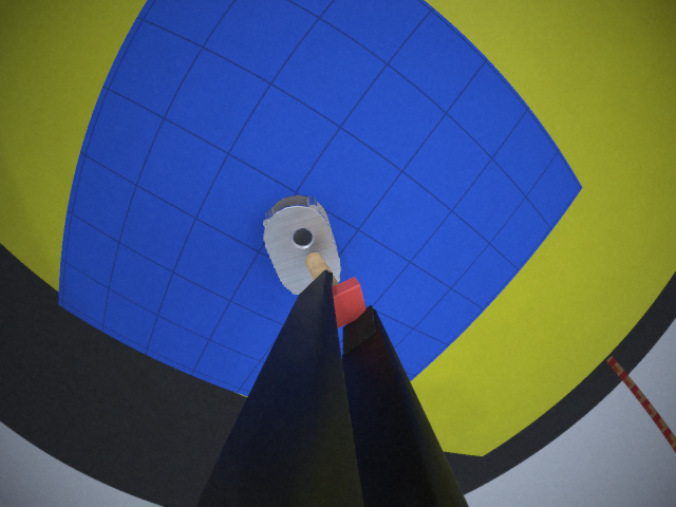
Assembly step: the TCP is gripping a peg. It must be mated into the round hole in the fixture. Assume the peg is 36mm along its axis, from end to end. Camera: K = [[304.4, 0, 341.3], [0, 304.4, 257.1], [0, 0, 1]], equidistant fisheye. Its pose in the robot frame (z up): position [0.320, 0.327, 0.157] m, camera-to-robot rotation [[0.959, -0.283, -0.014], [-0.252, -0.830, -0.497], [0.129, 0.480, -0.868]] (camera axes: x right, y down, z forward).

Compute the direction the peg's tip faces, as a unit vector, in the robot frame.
[-0.22, 0.21, -0.95]

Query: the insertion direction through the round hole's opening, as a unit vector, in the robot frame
[0.00, 0.00, -1.00]

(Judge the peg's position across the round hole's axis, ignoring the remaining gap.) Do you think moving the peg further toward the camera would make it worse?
No

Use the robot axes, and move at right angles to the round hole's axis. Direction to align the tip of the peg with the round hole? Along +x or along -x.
-x

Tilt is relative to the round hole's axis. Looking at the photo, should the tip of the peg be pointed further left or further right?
It should be pointed further right.

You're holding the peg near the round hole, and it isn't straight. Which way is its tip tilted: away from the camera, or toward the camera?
toward

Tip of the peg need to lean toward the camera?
No

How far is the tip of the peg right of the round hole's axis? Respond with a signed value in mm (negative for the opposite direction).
+5

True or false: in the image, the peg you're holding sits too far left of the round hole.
False
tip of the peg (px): [313, 259]
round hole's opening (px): [302, 238]
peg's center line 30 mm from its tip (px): [336, 300]
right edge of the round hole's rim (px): [312, 237]
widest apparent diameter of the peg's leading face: 18 px
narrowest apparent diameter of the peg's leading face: 14 px
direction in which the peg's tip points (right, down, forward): [-0.39, -0.57, 0.73]
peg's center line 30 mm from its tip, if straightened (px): [317, 295]
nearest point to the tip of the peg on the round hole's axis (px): [303, 245]
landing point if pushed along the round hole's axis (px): [312, 252]
